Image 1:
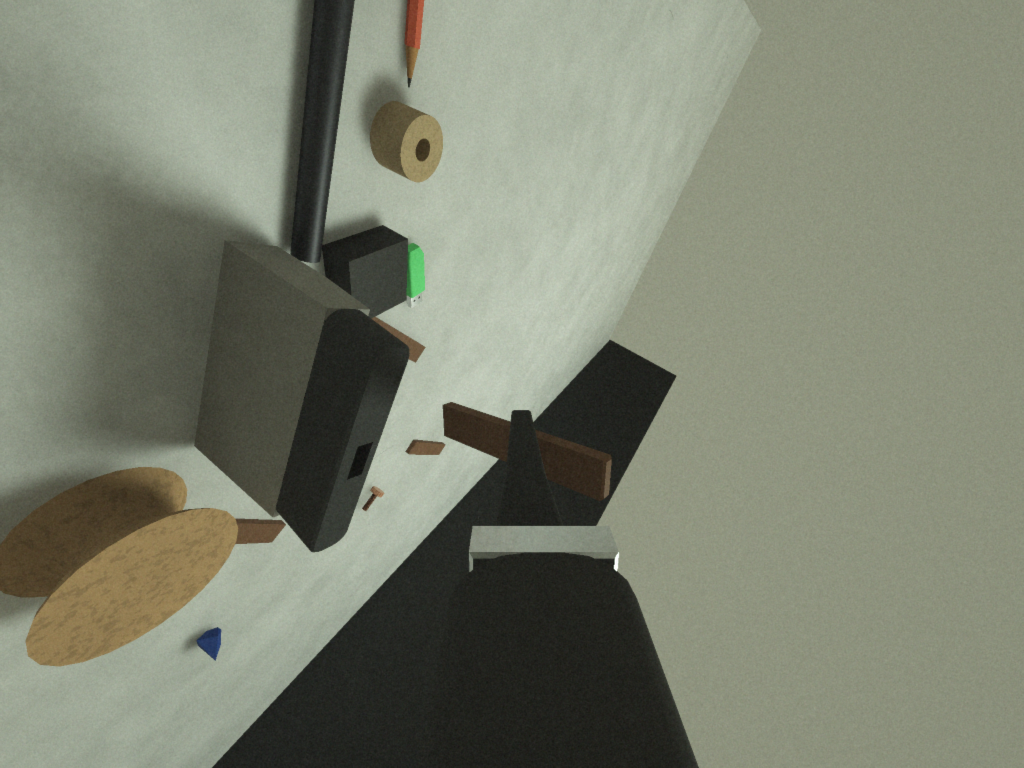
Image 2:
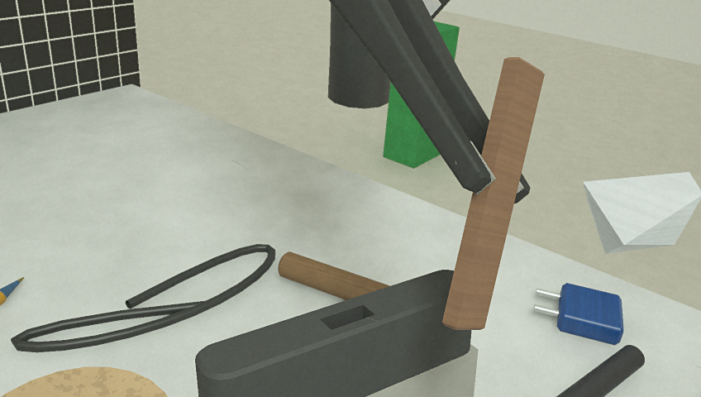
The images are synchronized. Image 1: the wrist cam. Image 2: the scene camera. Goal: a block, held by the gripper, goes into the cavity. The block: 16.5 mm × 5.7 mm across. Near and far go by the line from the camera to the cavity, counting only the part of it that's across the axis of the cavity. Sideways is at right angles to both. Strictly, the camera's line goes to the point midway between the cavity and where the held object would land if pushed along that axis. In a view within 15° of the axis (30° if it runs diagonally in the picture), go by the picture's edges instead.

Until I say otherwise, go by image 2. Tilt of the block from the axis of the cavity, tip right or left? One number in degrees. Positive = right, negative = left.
-10.6
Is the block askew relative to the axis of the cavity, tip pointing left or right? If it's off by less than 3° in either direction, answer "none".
Left
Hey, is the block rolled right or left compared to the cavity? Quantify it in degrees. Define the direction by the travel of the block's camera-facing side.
9.4° right
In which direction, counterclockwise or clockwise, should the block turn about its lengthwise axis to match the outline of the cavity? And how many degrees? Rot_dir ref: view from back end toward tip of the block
9.4° clockwise
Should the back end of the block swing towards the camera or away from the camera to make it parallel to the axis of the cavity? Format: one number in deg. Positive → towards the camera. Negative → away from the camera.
21.7
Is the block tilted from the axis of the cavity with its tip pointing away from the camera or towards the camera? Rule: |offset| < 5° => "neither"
Towards
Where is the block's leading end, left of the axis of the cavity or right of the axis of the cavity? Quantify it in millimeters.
40.0 mm right
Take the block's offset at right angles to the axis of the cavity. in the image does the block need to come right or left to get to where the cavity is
left
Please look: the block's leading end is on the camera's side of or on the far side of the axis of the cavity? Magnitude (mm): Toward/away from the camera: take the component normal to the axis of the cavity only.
17.5 mm to the camera's side
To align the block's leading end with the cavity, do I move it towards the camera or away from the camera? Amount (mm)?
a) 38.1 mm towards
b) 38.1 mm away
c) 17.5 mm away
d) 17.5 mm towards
c
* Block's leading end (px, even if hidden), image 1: [446, 418]
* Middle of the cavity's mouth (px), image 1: [359, 460]
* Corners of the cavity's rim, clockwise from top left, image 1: [357, 446], [373, 441], [361, 474], [346, 480]
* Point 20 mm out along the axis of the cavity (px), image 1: [388, 489]
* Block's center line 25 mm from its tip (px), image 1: [482, 431]
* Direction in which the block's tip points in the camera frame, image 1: [-0.75, -0.19, 0.63]
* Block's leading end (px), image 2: [463, 328]
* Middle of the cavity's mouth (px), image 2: [347, 316]
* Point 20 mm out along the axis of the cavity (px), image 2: [348, 268]
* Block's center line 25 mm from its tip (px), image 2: [480, 254]
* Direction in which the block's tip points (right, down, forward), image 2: [-0.23, 0.97, 0.02]
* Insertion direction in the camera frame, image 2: [-0.01, 0.93, 0.37]
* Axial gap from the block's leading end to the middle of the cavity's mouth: 9.5 mm
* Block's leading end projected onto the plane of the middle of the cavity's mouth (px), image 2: [461, 352]
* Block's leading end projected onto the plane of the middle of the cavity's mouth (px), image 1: [433, 407]
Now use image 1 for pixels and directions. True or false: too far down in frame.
False
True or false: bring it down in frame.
True
